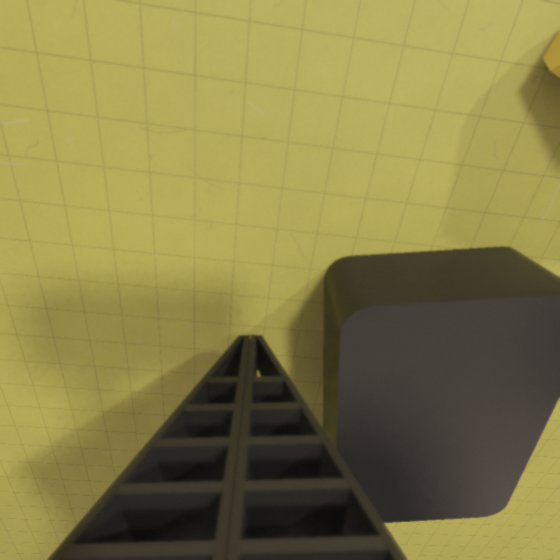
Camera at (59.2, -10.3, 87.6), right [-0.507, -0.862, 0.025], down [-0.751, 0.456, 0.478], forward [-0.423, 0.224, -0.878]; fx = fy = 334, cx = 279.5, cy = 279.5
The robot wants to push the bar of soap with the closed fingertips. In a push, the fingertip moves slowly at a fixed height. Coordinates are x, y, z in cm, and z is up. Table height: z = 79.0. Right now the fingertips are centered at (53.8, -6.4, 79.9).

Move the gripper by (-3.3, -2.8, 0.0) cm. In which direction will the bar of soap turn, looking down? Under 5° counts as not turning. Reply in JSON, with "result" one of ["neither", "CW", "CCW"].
{"result": "neither"}

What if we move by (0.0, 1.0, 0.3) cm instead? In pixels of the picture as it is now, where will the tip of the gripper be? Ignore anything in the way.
(220, 374)
